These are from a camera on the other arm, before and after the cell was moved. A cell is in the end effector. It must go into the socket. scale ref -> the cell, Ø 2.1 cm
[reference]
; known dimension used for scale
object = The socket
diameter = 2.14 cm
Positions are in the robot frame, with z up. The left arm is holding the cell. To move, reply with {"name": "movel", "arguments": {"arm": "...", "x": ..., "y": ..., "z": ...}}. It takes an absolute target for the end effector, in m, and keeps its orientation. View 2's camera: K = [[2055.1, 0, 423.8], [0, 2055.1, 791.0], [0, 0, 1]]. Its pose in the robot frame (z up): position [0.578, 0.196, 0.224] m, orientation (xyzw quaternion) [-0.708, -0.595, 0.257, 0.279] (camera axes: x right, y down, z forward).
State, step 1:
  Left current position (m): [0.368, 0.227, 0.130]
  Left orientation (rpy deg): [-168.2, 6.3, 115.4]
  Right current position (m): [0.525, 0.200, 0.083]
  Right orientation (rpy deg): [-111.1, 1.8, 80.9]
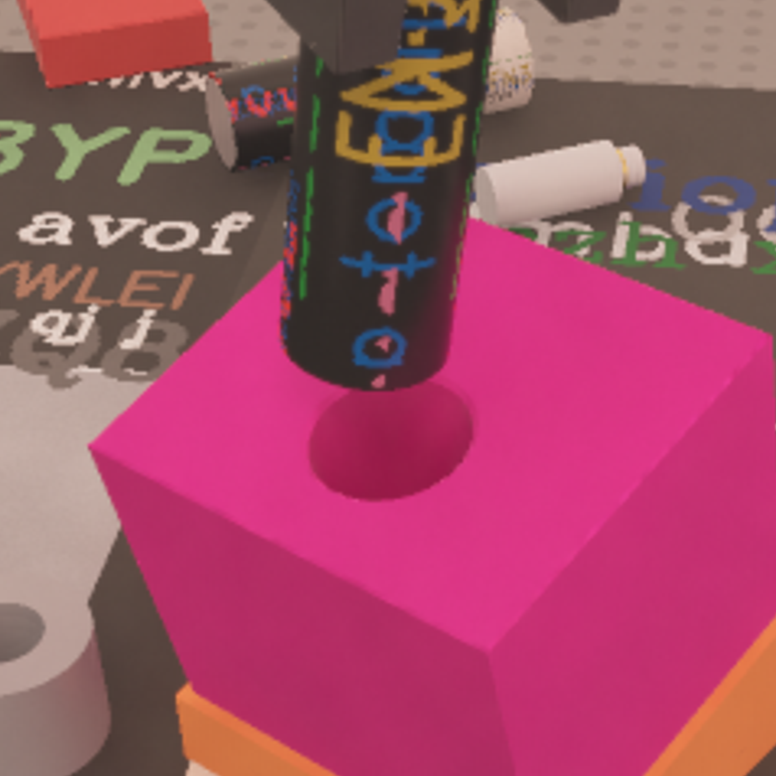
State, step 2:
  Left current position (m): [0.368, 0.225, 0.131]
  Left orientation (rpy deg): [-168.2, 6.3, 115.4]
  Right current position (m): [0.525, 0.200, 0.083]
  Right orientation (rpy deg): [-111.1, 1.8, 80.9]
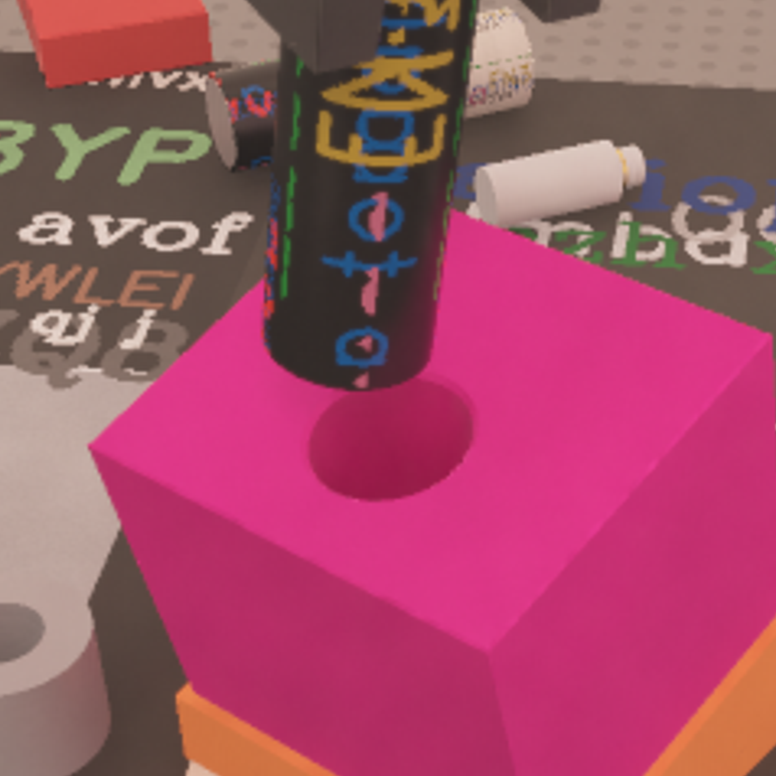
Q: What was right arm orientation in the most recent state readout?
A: [-111.1, 1.8, 80.9]
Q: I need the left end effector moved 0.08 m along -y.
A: {"name": "movel", "arguments": {"arm": "left", "x": 0.368, "y": 0.145, "z": 0.131}}
